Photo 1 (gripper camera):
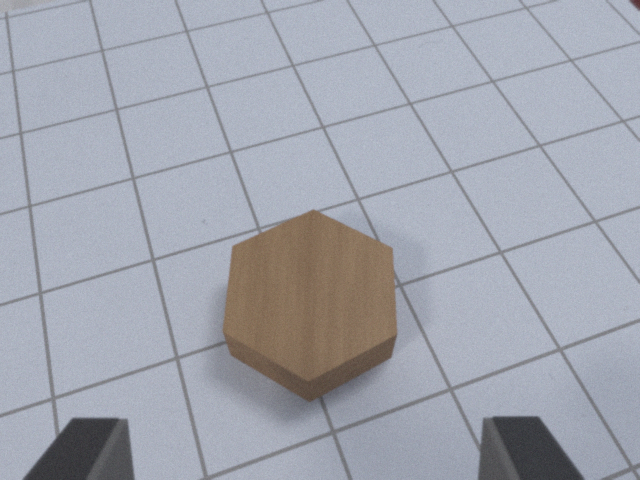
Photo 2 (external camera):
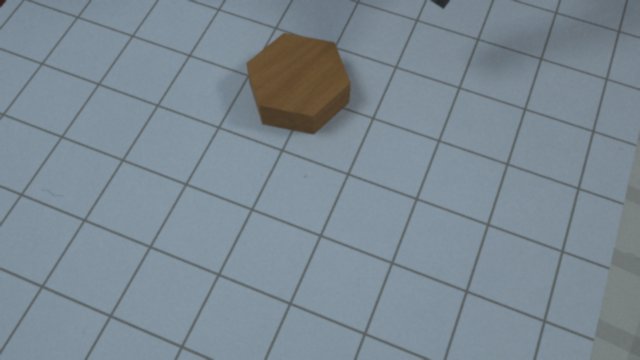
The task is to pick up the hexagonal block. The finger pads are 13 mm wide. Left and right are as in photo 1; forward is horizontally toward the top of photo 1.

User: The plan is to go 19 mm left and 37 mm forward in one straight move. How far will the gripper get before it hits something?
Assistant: All the way
